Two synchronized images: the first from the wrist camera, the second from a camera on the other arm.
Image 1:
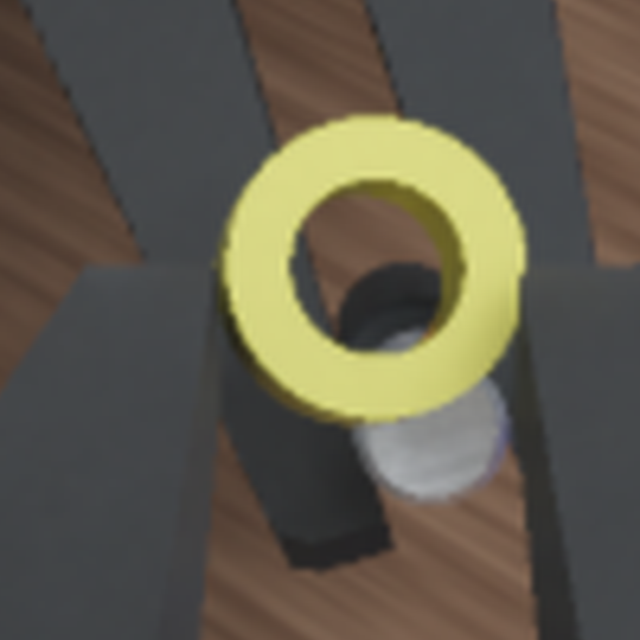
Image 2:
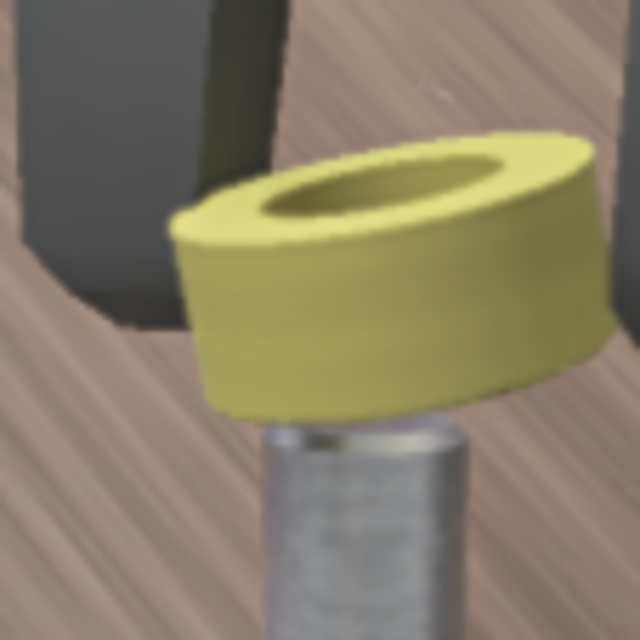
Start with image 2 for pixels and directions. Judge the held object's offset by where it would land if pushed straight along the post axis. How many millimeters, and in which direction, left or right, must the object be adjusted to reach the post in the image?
1.7 mm, left

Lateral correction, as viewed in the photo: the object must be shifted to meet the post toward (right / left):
Left

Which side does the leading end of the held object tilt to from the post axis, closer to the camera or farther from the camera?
Farther

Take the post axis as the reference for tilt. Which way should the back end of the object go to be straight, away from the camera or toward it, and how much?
Away from the camera, 5 degrees.

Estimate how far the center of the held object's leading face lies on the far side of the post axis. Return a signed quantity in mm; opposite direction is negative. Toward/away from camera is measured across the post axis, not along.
-8.9

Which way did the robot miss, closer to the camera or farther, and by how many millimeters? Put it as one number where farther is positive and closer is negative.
-8.9 mm

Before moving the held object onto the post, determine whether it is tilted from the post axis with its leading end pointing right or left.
Right

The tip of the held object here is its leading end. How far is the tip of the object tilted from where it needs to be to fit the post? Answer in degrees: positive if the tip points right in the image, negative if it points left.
+11°
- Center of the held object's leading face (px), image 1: [358, 280]
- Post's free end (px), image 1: [432, 430]
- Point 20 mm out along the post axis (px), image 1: [441, 463]
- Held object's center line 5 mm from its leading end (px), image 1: [372, 270]
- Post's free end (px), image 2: [365, 419]
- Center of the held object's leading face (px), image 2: [412, 365]
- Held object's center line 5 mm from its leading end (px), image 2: [388, 230]
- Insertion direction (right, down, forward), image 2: [0.00, 0.97, 0.26]
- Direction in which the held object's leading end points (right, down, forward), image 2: [0.19, 0.93, 0.33]
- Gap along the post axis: 3.5 mm
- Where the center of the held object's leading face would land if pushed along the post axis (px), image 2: [410, 460]
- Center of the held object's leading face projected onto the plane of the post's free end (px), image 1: [358, 278]

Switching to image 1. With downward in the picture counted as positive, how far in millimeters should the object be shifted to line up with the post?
+8.2 mm
